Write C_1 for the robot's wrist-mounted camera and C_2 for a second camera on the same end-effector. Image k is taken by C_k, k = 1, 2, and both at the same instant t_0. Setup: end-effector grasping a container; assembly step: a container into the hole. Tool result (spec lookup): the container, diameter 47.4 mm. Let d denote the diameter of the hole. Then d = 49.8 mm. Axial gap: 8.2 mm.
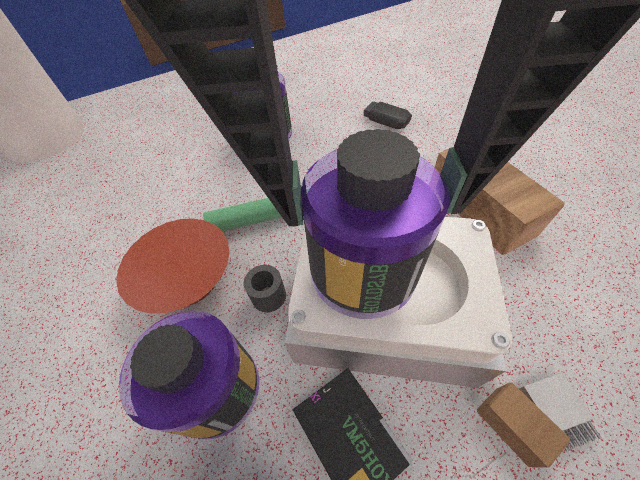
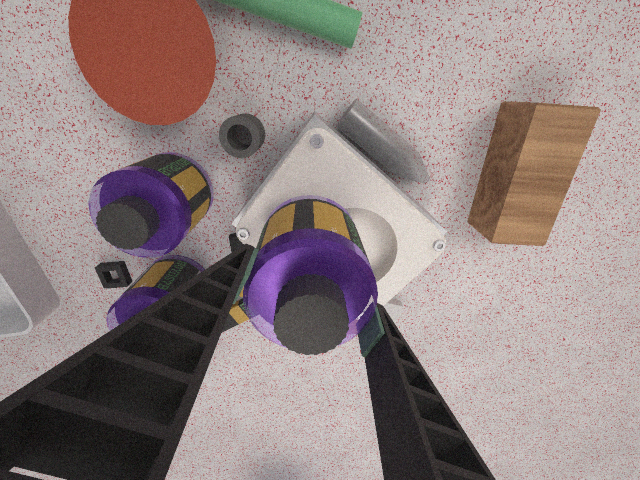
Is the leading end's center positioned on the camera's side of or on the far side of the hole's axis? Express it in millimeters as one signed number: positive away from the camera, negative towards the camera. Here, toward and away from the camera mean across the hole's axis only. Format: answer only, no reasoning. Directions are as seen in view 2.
-13.3
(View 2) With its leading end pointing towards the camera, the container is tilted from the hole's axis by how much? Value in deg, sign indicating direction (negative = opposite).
-1
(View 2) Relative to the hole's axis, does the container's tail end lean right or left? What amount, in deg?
right, 1°
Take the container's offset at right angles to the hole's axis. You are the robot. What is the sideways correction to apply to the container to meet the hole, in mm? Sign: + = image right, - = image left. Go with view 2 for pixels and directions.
+20.9 mm
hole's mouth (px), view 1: (413, 274)
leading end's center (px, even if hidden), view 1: (362, 271)
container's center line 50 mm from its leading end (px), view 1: (373, 191)
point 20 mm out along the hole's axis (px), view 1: (422, 251)
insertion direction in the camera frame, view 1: [0.06, 0.59, 0.81]
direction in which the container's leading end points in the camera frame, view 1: [0.04, 0.60, 0.80]
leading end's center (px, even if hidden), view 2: (309, 239)
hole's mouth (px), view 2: (351, 251)
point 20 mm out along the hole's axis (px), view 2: (355, 270)
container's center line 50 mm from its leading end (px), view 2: (310, 297)
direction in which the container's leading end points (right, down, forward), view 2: [-0.04, -0.41, 0.91]
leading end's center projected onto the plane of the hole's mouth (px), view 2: (310, 233)
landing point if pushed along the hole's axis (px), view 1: (362, 280)
